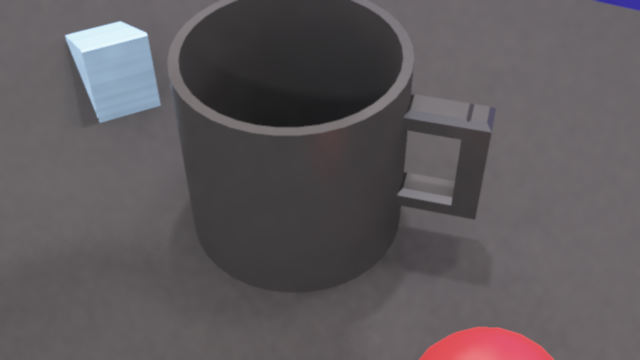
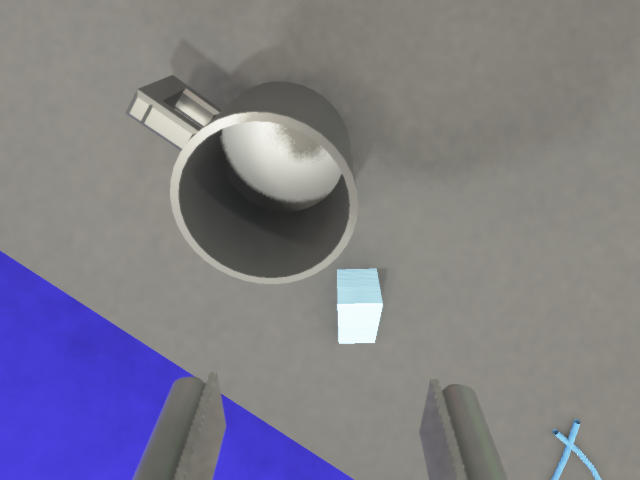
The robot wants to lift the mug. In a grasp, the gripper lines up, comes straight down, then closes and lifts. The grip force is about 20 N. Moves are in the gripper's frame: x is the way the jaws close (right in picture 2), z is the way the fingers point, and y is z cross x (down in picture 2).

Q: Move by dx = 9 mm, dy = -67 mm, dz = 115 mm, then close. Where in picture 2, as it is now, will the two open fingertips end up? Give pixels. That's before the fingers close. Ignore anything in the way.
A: (290, 66) and (413, 68)

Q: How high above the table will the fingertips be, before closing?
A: 44 mm

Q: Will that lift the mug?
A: No.

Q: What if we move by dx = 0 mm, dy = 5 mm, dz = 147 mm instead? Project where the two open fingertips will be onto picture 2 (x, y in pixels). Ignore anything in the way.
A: (283, 193) and (372, 194)

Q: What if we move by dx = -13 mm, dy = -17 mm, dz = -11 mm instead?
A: (142, 388) and (385, 395)

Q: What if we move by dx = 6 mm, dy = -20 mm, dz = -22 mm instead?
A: (214, 428) and (496, 437)

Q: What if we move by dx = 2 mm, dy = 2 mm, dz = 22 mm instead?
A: (248, 343) and (416, 348)
